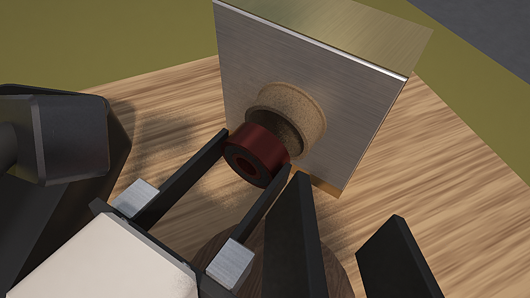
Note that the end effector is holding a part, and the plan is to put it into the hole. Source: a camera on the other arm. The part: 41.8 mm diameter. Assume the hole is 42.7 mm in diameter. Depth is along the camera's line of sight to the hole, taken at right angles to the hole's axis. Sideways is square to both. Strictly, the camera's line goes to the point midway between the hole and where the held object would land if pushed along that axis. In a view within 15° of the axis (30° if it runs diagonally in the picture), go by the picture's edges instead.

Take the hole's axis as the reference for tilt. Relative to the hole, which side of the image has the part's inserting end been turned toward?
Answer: Right

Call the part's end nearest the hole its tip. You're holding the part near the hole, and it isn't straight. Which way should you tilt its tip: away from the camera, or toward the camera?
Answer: away

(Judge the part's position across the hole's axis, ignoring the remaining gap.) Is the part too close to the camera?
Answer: No.

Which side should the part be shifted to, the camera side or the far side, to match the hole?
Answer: The camera side, 2.5 mm.

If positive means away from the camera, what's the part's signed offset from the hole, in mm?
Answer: +2.5 mm

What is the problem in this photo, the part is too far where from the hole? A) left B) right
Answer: A
